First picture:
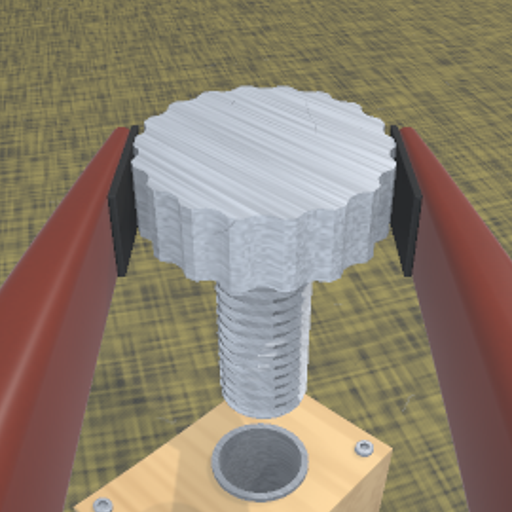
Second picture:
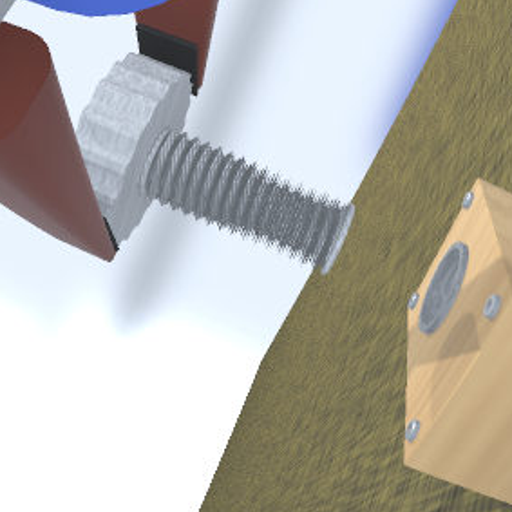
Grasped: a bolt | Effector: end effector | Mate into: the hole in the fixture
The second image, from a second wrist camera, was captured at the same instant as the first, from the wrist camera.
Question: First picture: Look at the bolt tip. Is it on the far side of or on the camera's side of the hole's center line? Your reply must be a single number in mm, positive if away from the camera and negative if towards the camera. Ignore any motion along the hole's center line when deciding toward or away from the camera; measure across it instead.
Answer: +0.6
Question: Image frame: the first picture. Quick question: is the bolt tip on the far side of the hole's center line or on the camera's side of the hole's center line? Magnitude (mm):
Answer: Far side, 0.6 mm
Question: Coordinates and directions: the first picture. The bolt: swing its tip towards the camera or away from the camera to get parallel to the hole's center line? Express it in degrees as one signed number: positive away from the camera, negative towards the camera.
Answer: 0.0
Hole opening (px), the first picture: [260, 459]
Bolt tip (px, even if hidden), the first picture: [263, 389]
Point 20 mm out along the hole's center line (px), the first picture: [259, 412]
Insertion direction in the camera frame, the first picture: [0.00, 0.91, 0.41]
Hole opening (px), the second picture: [440, 286]
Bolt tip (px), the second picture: [340, 240]
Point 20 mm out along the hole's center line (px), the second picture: [369, 255]
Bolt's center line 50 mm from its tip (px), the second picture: [159, 162]
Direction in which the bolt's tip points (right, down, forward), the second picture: [0.92, 0.40, -0.05]
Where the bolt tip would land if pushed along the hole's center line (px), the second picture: [440, 283]
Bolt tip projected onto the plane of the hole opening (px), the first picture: [263, 457]
